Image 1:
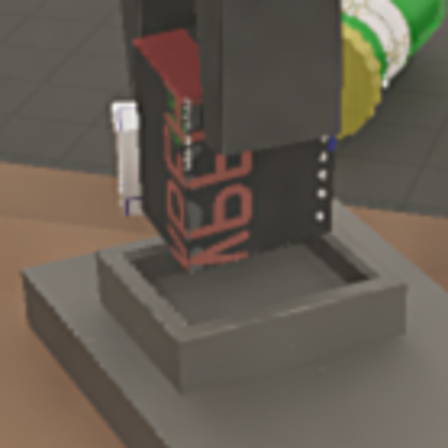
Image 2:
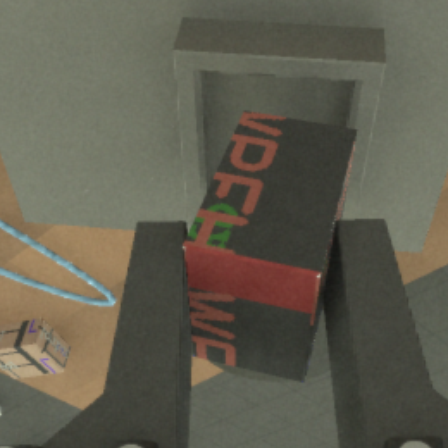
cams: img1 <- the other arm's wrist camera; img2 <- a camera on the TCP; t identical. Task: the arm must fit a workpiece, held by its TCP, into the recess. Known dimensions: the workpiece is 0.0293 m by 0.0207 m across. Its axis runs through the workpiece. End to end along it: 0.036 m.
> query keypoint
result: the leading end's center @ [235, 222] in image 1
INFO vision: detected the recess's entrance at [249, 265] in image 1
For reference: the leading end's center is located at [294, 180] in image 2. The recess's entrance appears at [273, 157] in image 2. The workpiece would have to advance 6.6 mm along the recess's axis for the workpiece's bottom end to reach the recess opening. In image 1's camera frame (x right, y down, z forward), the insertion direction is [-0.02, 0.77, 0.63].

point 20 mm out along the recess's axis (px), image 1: [246, 165]
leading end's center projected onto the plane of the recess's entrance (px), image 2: [296, 157]
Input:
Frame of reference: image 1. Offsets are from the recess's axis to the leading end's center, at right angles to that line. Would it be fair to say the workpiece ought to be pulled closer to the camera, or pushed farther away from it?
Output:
pulled
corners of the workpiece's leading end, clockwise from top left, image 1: [143, 212], [279, 175], [327, 233], [189, 272]
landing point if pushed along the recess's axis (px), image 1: [236, 254]
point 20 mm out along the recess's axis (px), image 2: [265, 229]
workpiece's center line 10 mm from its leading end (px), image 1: [235, 177]
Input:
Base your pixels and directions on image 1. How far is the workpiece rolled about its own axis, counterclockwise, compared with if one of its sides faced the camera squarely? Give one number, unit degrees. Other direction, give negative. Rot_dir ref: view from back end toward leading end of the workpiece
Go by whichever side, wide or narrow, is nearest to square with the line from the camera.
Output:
+26
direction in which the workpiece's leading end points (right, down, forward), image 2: [0.26, -0.71, 0.65]
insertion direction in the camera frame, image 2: [0.10, -0.76, 0.64]
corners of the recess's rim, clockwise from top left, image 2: [199, 75], [355, 85], [333, 224], [207, 214]
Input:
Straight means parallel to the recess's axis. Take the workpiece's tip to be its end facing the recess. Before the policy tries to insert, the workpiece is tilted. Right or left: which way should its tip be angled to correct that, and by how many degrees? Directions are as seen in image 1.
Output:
Right, 2 degrees
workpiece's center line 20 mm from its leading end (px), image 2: [271, 252]
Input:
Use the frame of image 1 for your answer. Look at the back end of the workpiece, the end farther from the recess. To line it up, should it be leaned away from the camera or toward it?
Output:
Away
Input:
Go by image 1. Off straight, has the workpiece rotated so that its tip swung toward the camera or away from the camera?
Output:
Away from the camera
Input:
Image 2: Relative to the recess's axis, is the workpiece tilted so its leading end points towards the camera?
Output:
no
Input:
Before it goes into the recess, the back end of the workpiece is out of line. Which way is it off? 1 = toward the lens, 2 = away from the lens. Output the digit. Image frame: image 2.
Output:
1
